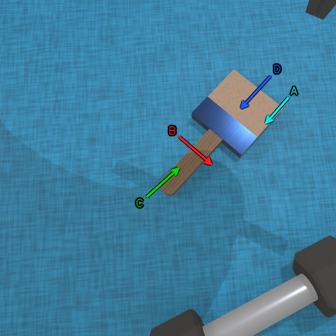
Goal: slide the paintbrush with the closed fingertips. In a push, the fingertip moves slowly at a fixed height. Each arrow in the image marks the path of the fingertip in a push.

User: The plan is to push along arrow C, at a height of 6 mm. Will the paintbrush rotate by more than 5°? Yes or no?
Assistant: No
